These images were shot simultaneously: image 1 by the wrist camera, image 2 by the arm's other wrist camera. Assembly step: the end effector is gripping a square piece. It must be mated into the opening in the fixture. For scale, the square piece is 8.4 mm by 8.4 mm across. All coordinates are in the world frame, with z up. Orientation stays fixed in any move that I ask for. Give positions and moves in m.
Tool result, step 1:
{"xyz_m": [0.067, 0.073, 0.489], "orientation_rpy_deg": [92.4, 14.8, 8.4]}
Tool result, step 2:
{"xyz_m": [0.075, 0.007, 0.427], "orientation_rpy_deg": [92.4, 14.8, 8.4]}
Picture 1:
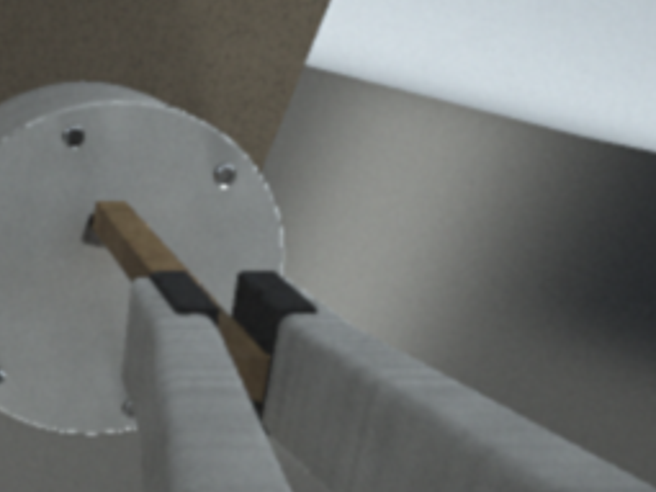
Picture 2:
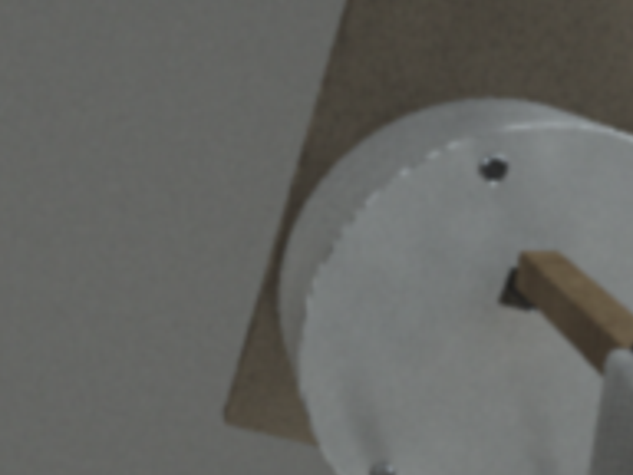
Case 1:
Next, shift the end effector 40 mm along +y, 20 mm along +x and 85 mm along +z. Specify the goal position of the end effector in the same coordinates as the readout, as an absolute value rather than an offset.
[0.095, 0.047, 0.512]
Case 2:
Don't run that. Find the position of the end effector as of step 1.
[0.067, 0.073, 0.489]
